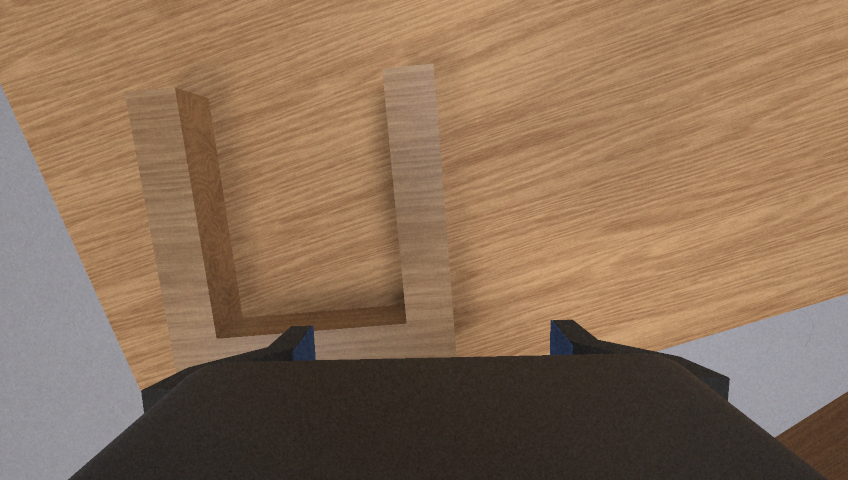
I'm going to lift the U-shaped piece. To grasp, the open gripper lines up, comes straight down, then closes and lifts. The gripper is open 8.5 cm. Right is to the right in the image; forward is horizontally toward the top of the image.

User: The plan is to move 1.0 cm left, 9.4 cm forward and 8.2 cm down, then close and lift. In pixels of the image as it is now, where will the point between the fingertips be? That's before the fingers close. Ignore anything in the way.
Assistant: [411, 109]

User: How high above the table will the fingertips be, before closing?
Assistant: 1.4 cm

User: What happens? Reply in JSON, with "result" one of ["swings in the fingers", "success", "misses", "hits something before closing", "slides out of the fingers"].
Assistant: {"result": "success"}
